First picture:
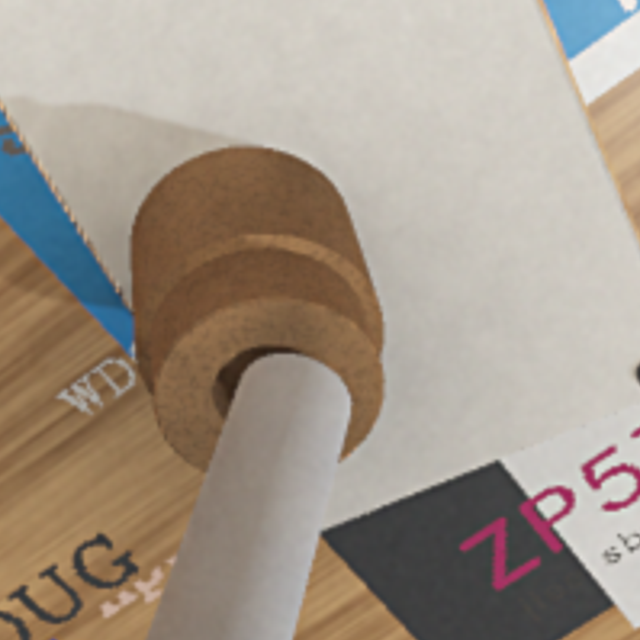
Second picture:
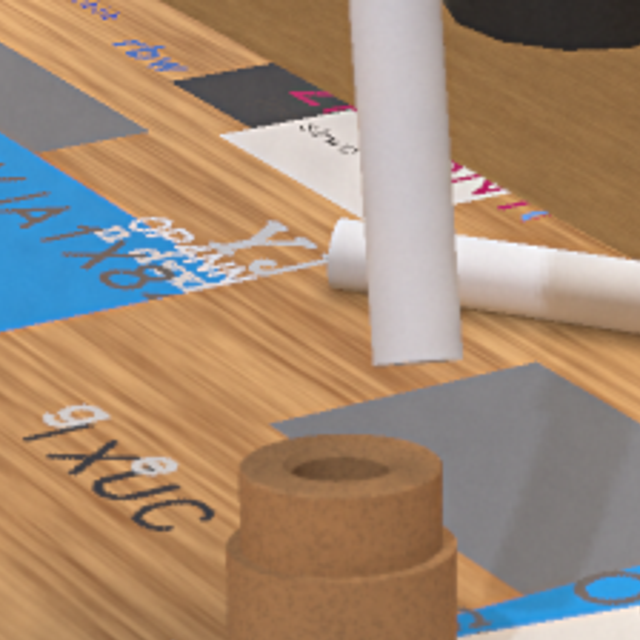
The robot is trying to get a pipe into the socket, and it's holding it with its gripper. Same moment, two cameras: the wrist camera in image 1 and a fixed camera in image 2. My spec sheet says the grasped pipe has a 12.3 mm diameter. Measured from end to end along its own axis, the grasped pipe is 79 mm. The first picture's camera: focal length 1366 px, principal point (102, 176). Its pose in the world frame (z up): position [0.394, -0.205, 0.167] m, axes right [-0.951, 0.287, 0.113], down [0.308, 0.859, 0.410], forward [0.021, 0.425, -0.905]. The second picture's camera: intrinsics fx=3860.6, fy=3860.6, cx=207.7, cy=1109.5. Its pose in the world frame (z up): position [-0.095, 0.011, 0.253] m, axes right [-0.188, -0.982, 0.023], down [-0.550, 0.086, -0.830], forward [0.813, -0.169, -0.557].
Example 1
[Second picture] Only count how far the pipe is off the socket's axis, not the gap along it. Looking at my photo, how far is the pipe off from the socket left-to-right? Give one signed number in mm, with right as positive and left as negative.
+11 mm
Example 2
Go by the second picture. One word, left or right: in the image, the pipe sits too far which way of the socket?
right
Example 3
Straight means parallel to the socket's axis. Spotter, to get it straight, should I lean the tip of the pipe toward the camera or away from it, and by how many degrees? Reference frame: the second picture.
Away from the camera, 19°
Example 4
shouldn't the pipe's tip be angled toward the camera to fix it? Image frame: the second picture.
no
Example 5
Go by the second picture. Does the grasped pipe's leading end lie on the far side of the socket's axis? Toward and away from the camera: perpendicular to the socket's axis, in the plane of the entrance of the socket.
No
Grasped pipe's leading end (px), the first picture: (294, 398)
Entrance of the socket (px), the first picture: (269, 397)
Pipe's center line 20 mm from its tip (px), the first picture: (253, 531)
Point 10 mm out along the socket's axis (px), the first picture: (278, 449)
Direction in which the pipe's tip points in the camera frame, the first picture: [0.31, -0.51, 0.80]
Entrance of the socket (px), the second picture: (340, 463)
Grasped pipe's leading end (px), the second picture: (418, 362)
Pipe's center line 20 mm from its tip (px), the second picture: (408, 213)
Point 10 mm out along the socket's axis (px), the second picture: (340, 393)
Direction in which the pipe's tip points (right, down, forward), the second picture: [0.07, 0.99, 0.14]
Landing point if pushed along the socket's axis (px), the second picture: (418, 465)
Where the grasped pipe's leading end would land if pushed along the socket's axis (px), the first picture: (278, 323)
